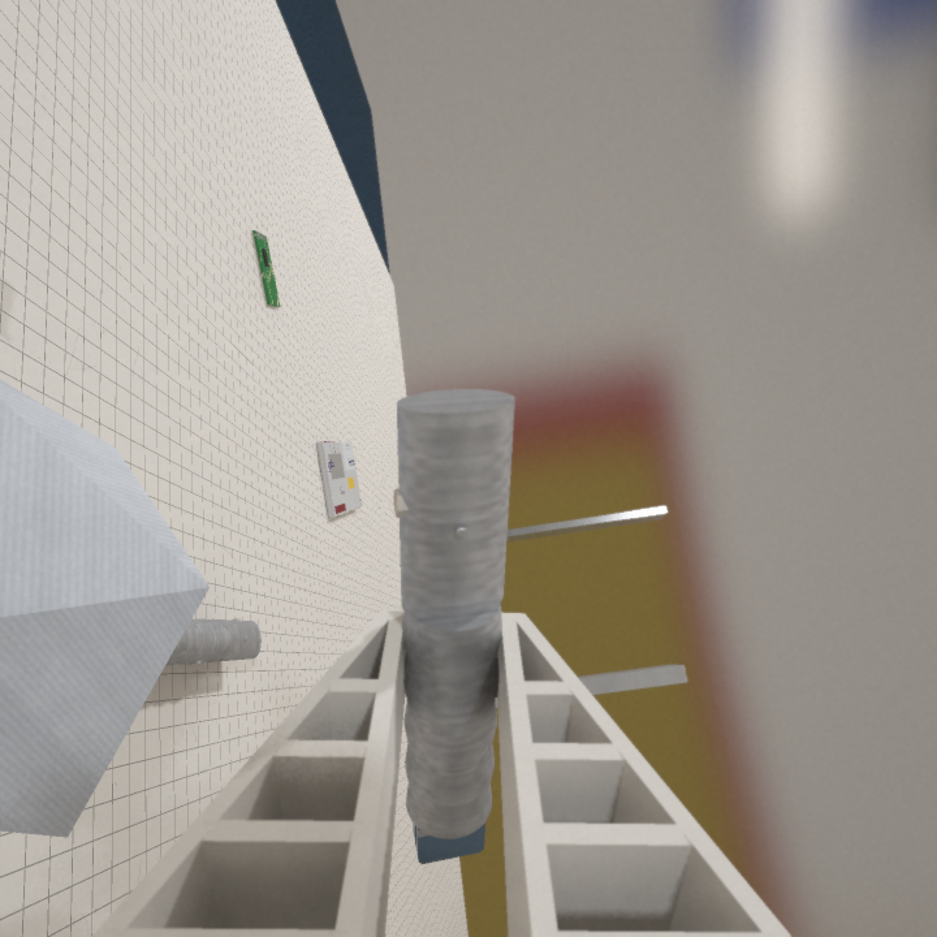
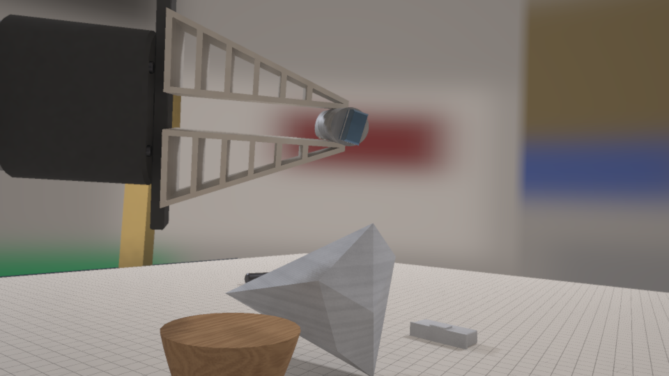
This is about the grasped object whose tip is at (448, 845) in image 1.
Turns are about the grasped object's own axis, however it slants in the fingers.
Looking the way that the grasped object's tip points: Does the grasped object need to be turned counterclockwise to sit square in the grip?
No

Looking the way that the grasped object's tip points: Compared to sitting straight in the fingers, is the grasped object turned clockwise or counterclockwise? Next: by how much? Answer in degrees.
Counterclockwise, 13°

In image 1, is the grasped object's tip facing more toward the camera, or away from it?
Away

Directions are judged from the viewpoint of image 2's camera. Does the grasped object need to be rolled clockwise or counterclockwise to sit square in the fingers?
Counterclockwise
